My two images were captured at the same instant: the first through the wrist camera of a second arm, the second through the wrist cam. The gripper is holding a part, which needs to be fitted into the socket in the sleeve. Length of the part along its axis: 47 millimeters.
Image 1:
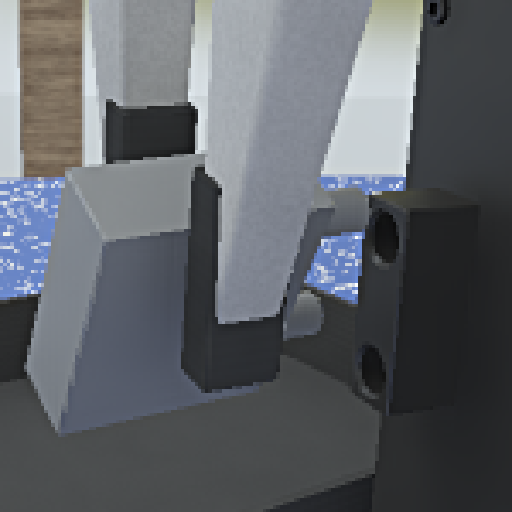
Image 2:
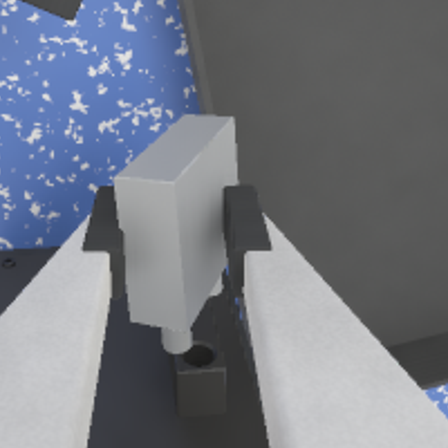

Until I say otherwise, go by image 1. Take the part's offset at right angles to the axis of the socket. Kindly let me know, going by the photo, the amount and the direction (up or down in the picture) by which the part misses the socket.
Up, 7.7 mm
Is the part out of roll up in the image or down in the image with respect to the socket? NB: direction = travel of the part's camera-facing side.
Down
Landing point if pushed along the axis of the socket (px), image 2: (194, 345)
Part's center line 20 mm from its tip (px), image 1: (226, 281)
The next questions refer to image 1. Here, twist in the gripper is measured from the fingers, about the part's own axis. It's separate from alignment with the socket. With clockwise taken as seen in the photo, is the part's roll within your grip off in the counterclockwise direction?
No
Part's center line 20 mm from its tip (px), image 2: (188, 246)
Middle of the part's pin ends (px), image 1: (335, 262)
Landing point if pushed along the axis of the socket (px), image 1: (382, 257)
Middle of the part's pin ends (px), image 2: (194, 316)
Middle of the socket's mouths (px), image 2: (192, 323)
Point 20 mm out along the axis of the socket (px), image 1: (267, 319)
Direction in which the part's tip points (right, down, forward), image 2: [0.08, 0.95, 0.29]
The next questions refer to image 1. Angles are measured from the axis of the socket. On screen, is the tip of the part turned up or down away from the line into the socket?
up
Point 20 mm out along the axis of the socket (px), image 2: (193, 259)
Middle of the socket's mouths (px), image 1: (375, 306)
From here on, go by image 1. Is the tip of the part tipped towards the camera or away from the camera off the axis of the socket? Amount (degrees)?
3° away
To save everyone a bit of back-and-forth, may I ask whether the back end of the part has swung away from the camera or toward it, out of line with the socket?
Toward
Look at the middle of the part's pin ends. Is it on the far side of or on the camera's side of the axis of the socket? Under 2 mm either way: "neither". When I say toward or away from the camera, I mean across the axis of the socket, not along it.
Camera's side
